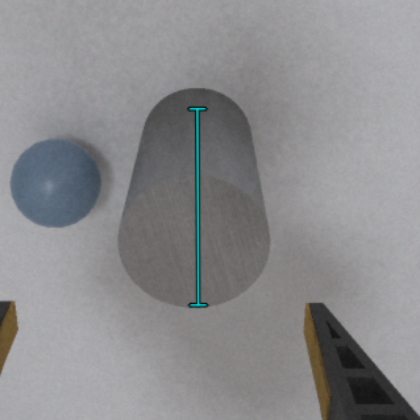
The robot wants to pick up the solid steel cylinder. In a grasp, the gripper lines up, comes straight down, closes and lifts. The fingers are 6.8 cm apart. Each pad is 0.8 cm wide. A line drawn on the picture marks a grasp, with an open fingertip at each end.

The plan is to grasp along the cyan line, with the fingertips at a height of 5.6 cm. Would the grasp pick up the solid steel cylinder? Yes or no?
Yes
